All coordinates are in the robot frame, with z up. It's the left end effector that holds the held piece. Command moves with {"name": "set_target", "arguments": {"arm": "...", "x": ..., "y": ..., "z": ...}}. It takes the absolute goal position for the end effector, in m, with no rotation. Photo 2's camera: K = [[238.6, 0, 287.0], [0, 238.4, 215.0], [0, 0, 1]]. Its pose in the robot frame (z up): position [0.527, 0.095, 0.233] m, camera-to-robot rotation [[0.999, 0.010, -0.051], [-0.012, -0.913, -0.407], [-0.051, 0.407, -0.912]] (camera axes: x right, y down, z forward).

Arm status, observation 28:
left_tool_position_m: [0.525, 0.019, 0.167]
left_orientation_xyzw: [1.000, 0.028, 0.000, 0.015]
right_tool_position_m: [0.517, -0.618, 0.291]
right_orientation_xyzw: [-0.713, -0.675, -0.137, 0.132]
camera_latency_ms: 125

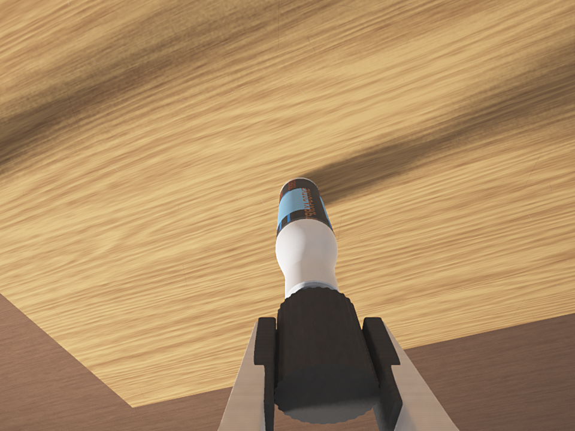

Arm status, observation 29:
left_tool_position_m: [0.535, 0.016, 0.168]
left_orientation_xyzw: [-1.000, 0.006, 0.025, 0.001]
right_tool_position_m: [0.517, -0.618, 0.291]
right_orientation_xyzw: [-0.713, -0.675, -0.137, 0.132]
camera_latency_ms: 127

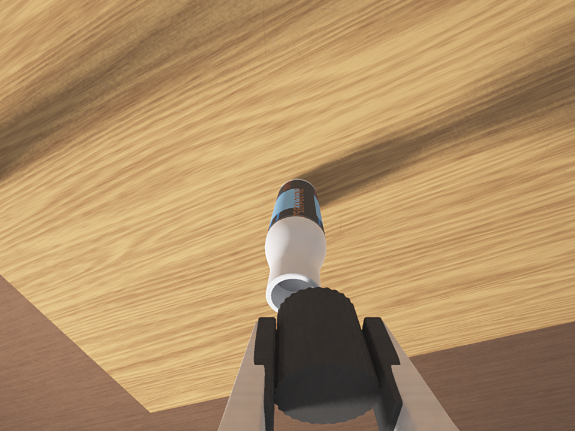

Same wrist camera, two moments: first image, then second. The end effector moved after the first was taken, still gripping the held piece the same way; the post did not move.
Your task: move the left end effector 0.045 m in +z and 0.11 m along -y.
{"name": "set_target", "arguments": {"arm": "left", "x": 0.535, "y": -0.094, "z": 0.213}}
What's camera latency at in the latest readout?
127 ms
